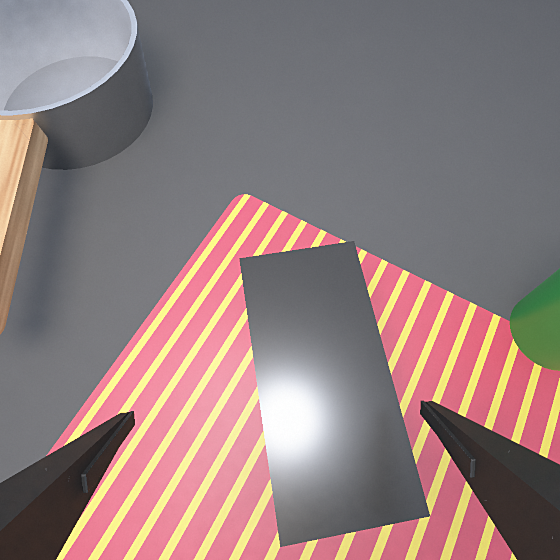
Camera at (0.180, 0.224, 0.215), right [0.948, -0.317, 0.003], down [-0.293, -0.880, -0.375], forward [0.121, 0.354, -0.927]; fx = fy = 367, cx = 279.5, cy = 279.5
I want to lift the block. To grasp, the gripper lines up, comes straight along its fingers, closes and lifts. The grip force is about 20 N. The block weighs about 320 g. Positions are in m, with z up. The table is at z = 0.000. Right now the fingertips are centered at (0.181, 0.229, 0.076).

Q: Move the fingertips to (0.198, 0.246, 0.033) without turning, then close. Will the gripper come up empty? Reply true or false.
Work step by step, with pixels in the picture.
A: Open fingertips: (196, 372) and (403, 365)
Their height above the table: 0.033 m
Way in: clear.
The fingers overlap it by 0.021 m from their tips.
Width at the pads: 0.060 m
Once gripped, the pads press on it about 5° from head-on.
Weight: about 320 g
Center of mass: (317, 378)
The pads can hold that.
Answer: false

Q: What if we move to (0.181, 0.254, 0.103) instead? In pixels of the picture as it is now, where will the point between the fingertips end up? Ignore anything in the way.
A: (252, 327)

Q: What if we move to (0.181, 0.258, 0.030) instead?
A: (259, 357)
